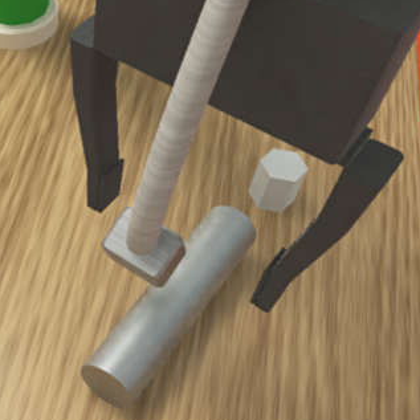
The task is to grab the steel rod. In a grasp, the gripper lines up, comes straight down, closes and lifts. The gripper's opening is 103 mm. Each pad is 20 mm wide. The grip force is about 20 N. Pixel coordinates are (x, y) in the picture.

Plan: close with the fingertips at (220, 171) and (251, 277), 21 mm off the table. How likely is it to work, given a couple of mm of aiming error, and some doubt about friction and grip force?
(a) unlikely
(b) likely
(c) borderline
a
